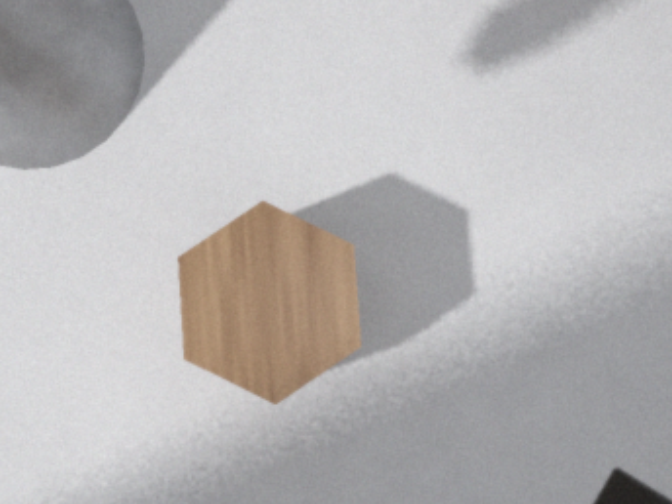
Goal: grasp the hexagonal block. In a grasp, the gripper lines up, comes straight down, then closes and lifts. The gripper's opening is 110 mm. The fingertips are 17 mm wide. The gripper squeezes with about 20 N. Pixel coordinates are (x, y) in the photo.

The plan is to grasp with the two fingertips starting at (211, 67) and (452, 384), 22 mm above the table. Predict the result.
A finger catches its edge, and pushes it aside.
